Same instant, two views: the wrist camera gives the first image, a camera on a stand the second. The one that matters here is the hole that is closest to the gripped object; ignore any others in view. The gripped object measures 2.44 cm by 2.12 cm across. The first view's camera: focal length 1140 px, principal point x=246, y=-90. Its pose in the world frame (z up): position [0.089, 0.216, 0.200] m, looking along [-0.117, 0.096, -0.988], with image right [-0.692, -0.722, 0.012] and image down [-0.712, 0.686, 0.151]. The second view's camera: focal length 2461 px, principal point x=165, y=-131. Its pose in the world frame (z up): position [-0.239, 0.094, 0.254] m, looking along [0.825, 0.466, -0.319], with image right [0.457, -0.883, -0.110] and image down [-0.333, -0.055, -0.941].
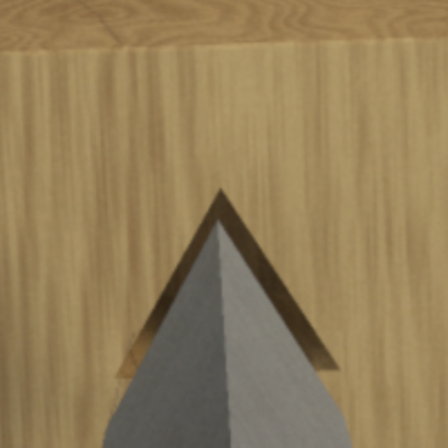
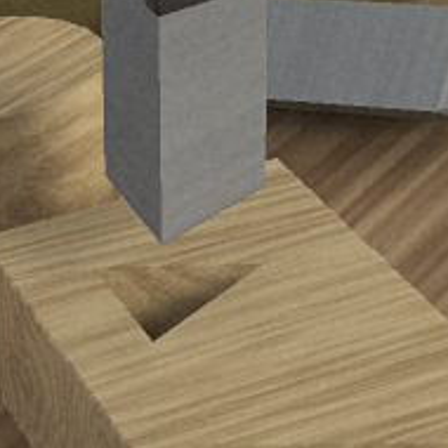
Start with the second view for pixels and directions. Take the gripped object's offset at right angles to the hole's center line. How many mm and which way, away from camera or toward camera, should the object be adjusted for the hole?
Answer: 1 mm toward the camera.
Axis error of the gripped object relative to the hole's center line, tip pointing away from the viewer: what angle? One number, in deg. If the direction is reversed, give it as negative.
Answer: 0
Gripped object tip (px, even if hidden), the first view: x=222, y=351
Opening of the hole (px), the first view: x=225, y=313
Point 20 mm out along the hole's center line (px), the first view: x=224, y=416
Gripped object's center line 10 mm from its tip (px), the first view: x=225, y=398
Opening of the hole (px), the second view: x=169, y=290
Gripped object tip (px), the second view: x=177, y=206
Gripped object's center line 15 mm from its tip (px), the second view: x=176, y=113
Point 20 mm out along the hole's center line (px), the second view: x=155, y=168
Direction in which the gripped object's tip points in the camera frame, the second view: [0.01, 0.95, 0.32]
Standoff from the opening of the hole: 13 mm
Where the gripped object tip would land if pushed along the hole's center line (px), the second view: x=186, y=285
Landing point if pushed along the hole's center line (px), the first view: x=223, y=290
